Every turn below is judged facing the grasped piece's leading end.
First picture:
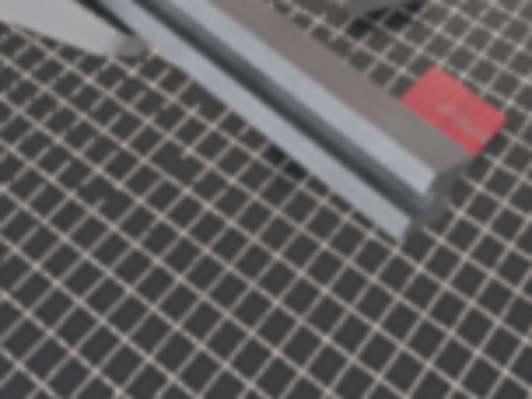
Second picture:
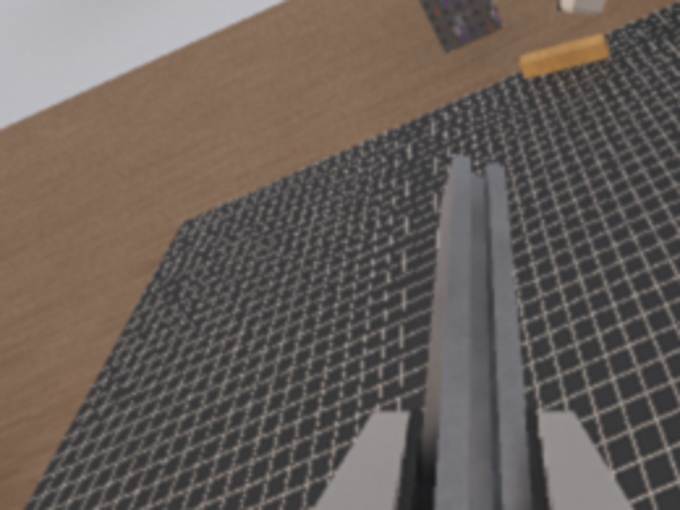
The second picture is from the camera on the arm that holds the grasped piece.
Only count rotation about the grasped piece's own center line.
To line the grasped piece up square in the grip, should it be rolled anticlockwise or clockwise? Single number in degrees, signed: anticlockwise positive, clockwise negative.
-15
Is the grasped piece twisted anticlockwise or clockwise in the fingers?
Anticlockwise
